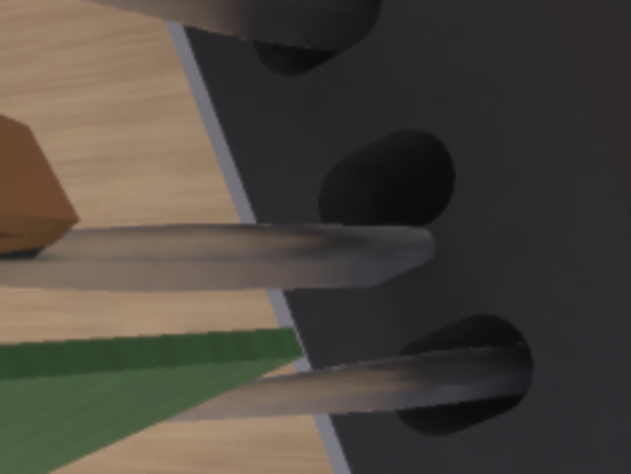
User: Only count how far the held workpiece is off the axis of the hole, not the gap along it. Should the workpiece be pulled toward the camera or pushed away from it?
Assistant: pushed
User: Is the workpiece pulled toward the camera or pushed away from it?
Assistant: pulled
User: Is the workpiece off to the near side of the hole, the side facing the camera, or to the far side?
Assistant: near
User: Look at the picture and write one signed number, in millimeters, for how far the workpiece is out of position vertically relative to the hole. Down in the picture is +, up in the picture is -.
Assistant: +7.0 mm
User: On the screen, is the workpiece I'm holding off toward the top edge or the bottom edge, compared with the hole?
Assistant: bottom
